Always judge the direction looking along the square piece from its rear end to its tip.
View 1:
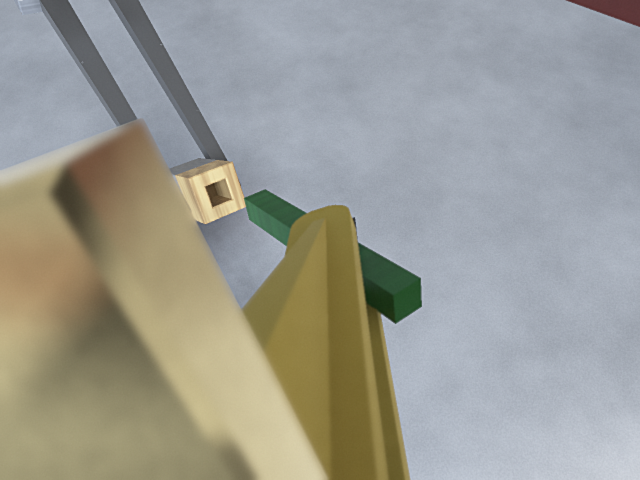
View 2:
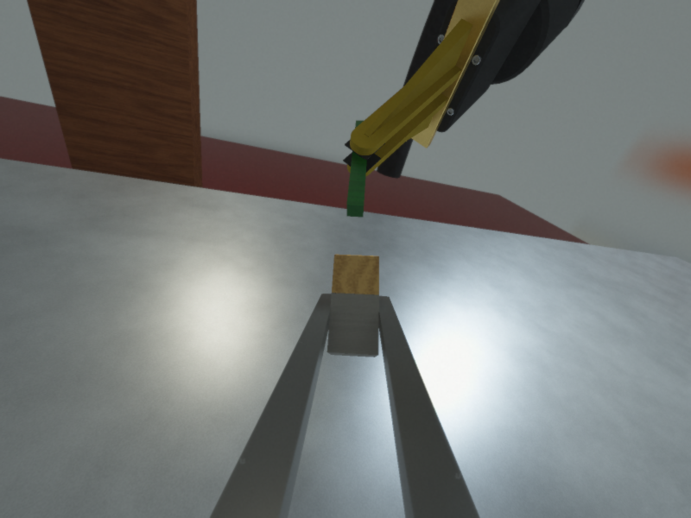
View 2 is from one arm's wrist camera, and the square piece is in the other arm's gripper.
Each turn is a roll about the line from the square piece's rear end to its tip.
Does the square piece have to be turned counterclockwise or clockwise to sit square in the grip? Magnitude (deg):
6° counterclockwise
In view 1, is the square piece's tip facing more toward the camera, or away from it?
away
